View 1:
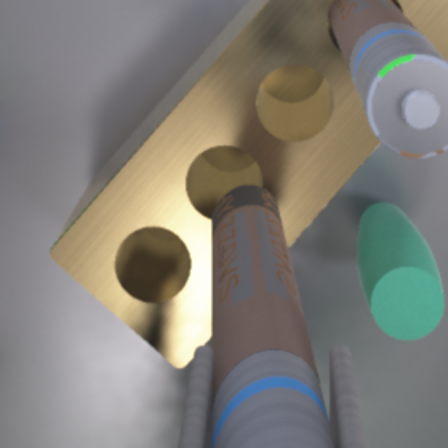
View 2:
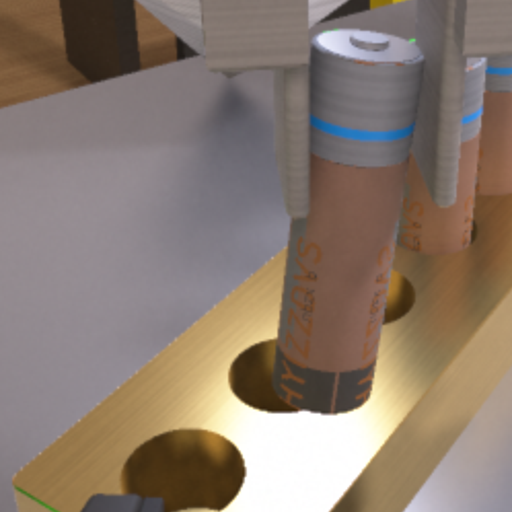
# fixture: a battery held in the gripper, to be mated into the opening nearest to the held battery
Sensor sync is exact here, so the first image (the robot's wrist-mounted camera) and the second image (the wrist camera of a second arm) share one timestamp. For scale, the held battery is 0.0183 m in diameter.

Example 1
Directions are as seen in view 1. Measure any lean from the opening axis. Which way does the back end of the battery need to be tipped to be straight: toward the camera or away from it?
The back end needs to be tipped away from the camera.
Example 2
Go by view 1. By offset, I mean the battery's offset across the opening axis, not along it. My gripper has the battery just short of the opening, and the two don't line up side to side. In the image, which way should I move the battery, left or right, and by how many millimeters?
Left, 7.0 mm
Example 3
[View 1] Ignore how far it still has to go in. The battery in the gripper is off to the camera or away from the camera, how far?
Away from the camera, 6.8 mm.
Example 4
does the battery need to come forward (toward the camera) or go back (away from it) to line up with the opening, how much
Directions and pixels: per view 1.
forward, 6.8 mm
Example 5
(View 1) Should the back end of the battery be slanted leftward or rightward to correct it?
It should be slanted leftward.
